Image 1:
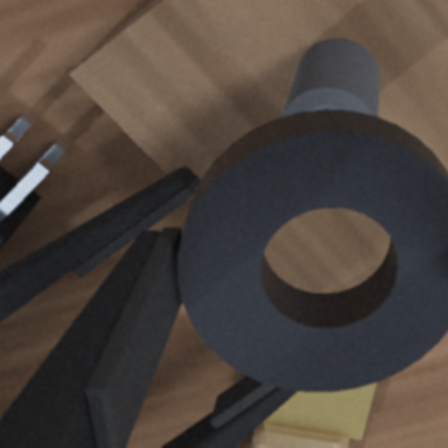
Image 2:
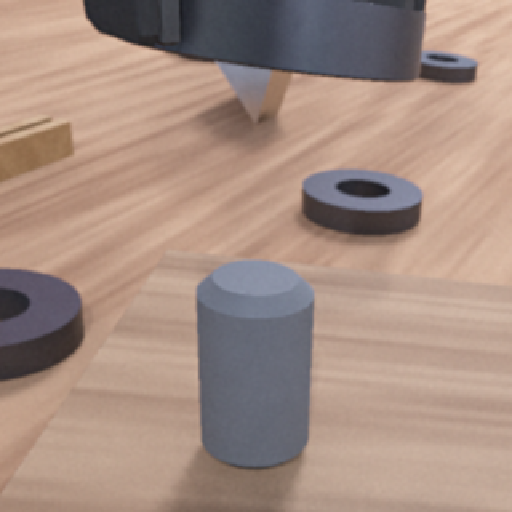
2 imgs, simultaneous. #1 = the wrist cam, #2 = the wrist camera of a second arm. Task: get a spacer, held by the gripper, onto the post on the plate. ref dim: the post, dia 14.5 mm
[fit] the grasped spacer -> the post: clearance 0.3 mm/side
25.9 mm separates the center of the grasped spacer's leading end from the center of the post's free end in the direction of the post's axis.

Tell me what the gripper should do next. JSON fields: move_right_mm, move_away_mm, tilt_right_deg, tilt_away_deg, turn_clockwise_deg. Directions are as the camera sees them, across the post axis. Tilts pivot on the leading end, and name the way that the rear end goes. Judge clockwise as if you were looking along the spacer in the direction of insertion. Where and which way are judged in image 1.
{"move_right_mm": -2.1, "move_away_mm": 0.2, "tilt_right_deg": -7, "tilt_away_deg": 5, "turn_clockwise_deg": 0}
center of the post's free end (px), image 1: (327, 138)
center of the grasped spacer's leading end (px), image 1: (327, 237)
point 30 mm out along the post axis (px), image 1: (305, 256)
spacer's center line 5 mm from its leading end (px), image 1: (329, 259)
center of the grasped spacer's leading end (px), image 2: (272, 58)
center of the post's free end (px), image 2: (256, 277)
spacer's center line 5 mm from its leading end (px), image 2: (275, 9)
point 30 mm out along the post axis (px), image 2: (256, 19)
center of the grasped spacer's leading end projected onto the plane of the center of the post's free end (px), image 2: (269, 273)
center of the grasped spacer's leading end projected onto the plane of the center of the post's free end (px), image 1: (341, 139)
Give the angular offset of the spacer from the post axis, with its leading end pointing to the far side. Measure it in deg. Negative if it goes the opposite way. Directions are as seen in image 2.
-8
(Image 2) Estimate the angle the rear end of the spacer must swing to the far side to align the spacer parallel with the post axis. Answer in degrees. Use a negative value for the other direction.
-8
